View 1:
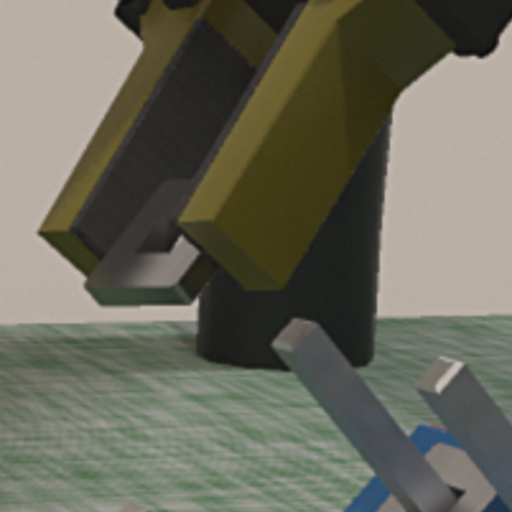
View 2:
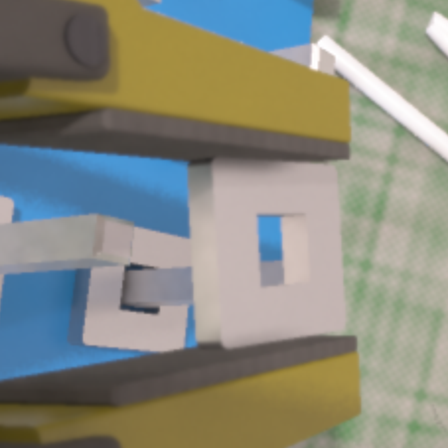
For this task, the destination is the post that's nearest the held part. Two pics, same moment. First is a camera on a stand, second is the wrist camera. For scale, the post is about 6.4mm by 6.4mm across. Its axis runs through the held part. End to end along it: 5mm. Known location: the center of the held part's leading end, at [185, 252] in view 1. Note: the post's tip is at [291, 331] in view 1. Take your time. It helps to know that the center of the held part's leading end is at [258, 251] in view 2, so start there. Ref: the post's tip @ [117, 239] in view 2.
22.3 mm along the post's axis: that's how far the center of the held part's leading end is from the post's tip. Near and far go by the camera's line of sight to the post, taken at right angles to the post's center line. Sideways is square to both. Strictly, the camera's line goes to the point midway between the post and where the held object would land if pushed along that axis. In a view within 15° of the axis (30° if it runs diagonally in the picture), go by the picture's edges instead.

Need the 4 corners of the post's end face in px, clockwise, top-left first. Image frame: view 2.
[105, 220], [133, 226], [129, 258], [101, 252]
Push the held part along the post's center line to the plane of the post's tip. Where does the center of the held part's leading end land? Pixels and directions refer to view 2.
[143, 260]
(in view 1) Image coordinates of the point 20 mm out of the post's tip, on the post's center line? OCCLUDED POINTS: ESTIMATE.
[221, 243]
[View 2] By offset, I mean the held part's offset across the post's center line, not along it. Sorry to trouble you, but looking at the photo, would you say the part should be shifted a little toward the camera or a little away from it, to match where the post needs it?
toward
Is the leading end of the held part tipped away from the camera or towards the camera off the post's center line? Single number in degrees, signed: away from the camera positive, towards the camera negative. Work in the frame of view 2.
0
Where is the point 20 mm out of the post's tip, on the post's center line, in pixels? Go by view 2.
[221, 230]
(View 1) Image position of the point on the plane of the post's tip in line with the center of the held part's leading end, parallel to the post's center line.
[265, 350]
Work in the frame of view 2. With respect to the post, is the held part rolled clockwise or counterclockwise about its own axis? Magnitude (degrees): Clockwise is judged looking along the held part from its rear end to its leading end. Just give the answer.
counterclockwise, 11 degrees
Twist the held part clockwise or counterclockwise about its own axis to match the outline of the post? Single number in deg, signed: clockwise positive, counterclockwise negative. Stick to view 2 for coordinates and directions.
11
